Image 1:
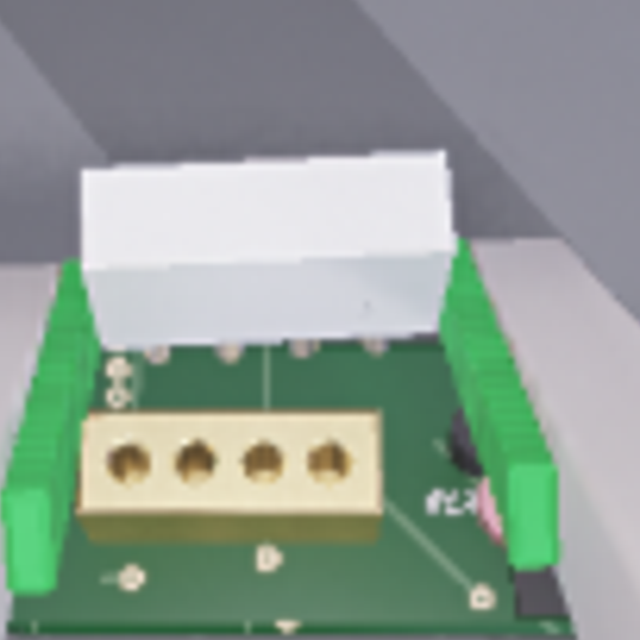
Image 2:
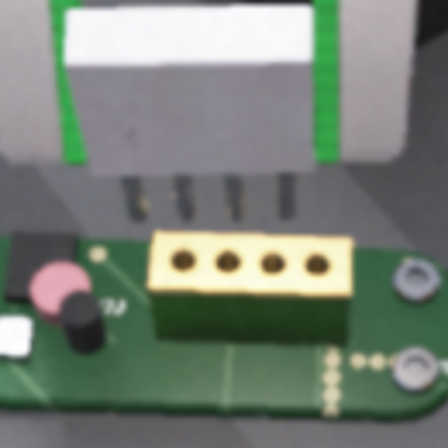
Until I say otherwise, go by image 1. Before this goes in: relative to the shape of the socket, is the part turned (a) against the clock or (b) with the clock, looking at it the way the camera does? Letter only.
a
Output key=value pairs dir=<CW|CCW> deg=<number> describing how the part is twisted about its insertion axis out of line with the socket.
dir=CCW deg=3
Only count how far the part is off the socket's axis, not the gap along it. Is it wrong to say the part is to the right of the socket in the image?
No
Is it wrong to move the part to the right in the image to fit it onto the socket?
Yes
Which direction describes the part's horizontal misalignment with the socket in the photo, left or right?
Right
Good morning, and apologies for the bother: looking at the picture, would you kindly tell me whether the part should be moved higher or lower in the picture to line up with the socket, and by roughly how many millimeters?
Lower, by 4.5 mm
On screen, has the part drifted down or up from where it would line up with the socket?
Up
